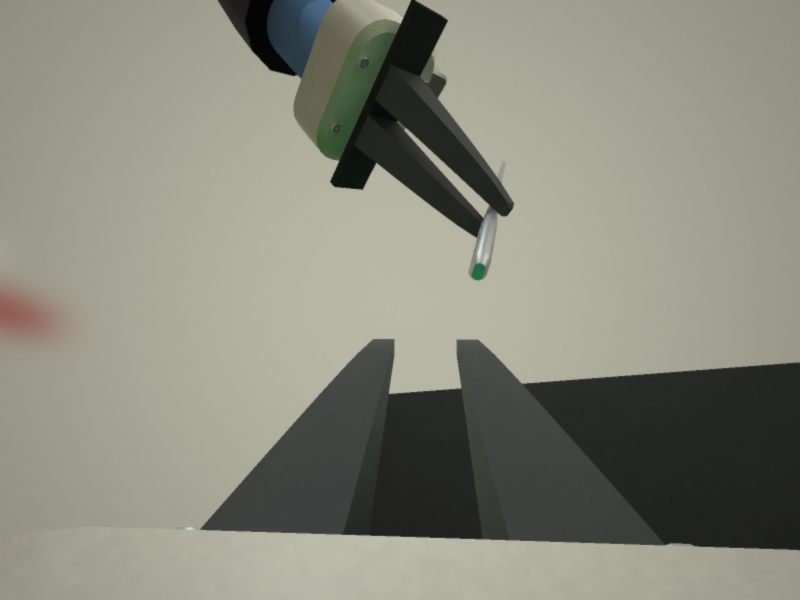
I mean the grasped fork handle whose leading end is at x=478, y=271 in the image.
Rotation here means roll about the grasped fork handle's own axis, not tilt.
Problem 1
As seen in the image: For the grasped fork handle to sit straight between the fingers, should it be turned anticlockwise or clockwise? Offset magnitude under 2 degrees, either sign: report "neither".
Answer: clockwise
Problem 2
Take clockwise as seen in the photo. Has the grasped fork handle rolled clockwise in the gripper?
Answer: no
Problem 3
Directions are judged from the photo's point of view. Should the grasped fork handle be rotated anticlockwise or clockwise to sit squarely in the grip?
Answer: clockwise
